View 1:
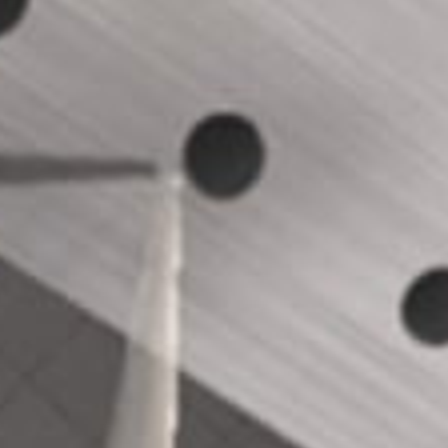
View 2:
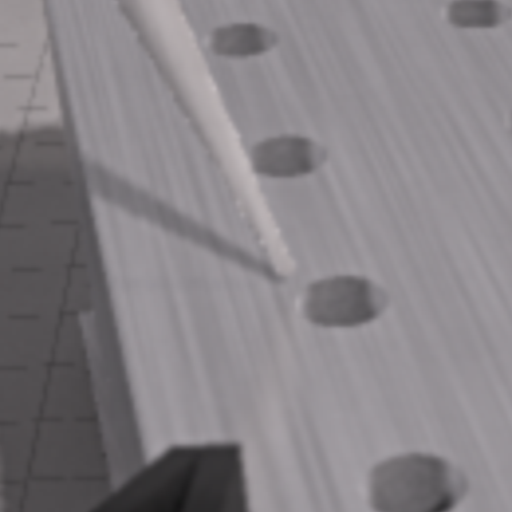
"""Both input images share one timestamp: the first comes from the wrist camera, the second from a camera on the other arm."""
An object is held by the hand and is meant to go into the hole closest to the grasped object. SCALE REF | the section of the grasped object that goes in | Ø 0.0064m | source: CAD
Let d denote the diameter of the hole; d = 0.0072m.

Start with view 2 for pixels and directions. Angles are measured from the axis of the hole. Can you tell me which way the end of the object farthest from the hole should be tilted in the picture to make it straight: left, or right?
Right
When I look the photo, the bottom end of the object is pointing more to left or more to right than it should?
right
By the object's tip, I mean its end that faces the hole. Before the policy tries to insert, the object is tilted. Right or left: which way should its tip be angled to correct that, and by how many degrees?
Left, 17 degrees
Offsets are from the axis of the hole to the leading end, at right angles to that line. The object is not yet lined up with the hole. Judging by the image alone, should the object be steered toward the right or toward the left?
Toward the right
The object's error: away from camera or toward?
Away from the camera.
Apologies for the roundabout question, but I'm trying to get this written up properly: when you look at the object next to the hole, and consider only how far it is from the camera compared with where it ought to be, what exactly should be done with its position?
Move it closer to the camera
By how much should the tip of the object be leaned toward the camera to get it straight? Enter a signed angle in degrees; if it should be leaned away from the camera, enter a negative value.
8°
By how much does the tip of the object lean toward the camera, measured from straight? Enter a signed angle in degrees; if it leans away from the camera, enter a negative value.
-8°
